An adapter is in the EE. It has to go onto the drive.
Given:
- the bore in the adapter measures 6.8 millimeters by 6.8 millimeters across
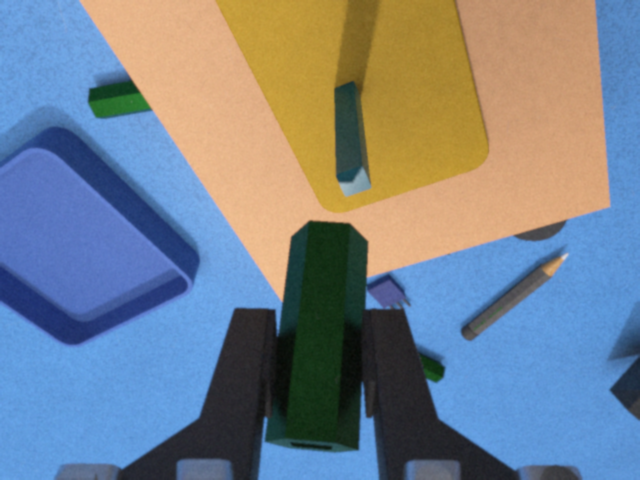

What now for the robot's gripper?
Swing the adapter's back end 5.4° to the right and 22.1° nearer to the camera, pivoting on its leading end. Roll it 23.1° anticlockwise, as seen from its back end. Move the adapter 5 mm to the right and 2 mm nearer to the camera. Then guide it straight on.
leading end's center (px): [329, 237]
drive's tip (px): [353, 181]
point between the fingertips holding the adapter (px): [319, 327]
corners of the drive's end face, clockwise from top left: [334, 174], [362, 165], [371, 188], [345, 197]
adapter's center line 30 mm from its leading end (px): [316, 391]
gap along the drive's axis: 17 mm
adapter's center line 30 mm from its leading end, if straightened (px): [329, 361]
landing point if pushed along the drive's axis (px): [329, 190]
